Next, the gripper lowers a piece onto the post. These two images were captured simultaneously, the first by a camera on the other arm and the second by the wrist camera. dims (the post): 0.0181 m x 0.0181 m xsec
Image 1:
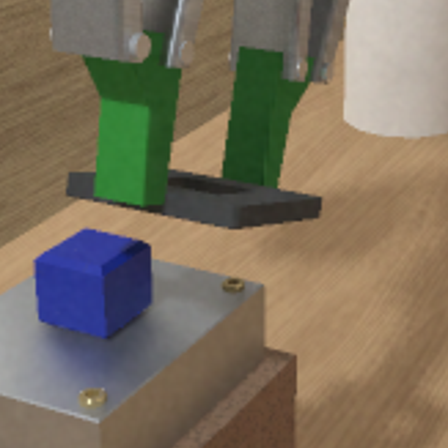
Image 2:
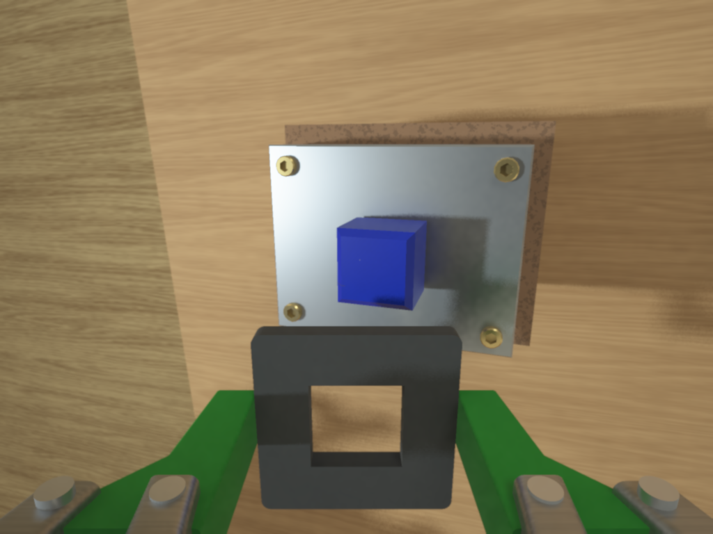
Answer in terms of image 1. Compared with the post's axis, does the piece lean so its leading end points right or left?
Left
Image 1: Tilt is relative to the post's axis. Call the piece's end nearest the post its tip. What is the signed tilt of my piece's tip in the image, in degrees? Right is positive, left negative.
-10°
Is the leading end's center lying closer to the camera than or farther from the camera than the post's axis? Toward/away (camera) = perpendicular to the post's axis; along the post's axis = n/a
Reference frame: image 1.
Closer
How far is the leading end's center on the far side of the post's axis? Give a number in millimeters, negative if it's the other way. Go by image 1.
-15
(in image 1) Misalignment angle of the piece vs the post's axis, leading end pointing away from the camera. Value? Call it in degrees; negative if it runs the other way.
-15
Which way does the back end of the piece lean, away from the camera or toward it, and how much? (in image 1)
Away from the camera, 15 degrees.
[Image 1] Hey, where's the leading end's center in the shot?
(198, 207)
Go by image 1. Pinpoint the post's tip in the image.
(92, 246)
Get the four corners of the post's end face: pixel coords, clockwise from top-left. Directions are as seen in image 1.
(43, 252), (85, 227), (140, 240), (100, 266)
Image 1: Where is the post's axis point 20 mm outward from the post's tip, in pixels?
(87, 163)
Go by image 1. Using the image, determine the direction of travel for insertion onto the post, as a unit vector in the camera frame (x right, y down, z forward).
[-0.05, 0.93, 0.36]
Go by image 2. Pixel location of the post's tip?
(372, 271)
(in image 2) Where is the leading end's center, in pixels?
(356, 413)
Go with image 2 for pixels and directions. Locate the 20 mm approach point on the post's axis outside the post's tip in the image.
(342, 300)
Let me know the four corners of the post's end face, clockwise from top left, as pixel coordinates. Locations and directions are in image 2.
(340, 236), (406, 240), (404, 305), (341, 298)
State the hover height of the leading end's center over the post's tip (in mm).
15 mm
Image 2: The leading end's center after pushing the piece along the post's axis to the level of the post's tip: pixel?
(375, 379)
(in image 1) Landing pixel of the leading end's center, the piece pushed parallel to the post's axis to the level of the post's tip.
(199, 268)
